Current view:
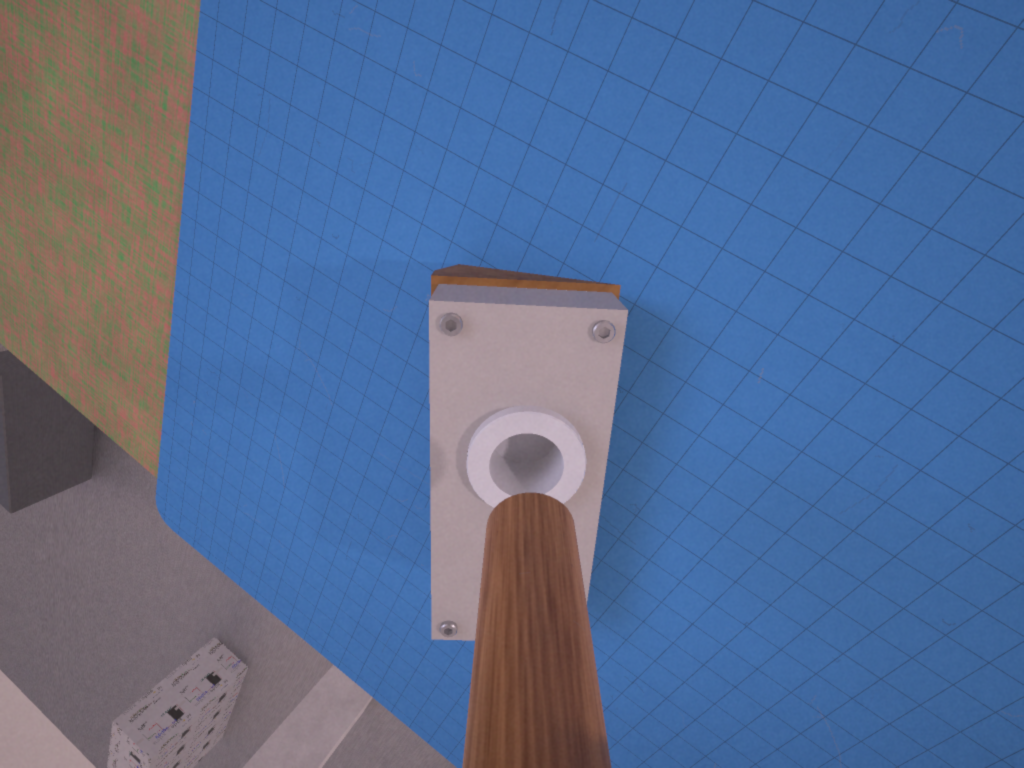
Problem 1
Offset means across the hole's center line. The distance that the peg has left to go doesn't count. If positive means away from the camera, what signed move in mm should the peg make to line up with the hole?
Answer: +3.5 mm
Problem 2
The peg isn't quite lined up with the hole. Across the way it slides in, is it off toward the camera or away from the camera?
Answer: toward
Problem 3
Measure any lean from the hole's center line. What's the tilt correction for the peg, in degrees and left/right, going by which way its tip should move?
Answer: 2° left
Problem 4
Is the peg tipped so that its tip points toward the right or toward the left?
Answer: Its tip points toward the right.
